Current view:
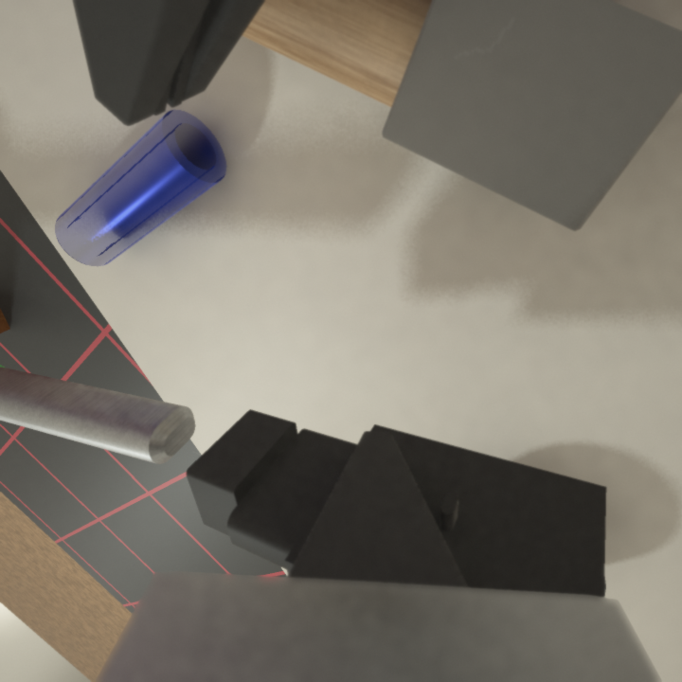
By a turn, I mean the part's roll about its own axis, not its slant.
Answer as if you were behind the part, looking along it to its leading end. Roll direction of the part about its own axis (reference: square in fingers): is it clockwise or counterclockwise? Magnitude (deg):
9° counterclockwise
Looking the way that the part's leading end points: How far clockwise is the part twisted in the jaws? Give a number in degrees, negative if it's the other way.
-9
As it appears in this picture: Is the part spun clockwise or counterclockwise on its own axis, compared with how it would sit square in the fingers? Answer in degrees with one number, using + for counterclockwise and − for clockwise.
9
